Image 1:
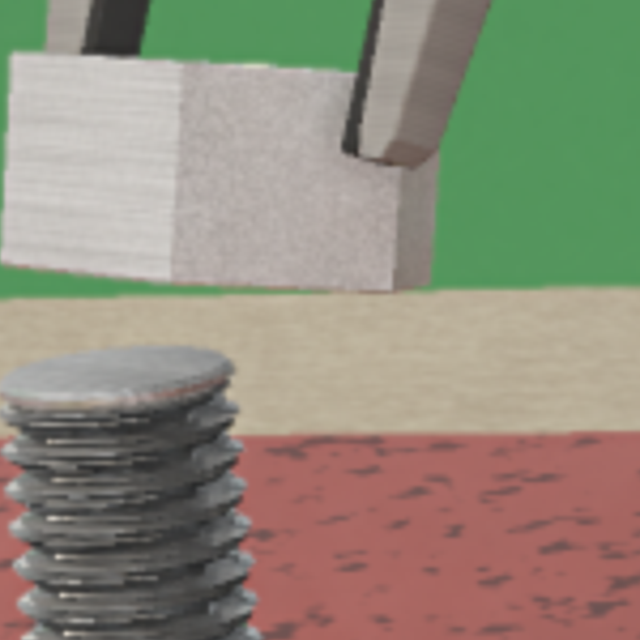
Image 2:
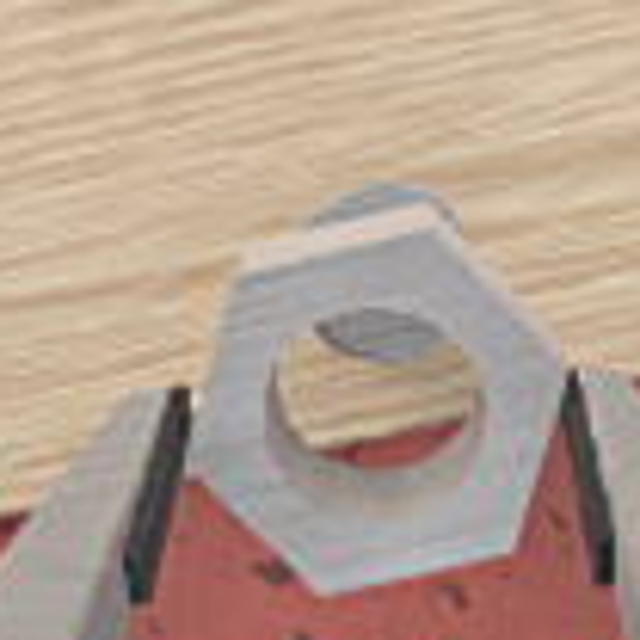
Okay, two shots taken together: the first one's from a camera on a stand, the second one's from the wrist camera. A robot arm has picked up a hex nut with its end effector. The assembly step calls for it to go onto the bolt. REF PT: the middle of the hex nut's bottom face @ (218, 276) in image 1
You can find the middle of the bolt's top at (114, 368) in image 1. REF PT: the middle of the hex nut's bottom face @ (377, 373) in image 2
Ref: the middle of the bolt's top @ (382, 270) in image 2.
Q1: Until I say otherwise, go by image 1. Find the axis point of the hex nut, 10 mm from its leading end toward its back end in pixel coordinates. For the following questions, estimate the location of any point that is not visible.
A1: (226, 152)

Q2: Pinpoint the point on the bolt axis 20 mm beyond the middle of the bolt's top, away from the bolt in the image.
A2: (89, 121)

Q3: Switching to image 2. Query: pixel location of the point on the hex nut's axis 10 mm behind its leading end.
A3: (376, 398)

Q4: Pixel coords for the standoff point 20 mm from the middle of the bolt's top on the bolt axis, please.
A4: (377, 267)

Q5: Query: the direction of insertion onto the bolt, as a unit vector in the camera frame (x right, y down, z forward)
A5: [-0.02, 0.09, 1.00]

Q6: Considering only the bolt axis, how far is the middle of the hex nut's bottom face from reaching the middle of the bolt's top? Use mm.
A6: 5.7 mm

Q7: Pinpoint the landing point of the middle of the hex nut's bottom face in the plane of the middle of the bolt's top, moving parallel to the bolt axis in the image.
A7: (379, 371)

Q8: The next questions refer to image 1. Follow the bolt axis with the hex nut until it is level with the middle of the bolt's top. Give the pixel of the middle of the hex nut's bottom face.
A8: (224, 345)

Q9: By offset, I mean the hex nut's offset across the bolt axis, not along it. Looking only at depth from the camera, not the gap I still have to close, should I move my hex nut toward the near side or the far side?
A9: Toward the near side.

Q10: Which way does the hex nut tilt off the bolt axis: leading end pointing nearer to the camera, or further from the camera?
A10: nearer

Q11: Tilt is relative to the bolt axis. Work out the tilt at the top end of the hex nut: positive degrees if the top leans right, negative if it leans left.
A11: +9.1°

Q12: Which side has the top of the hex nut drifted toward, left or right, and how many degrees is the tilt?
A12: Right, 9.1°
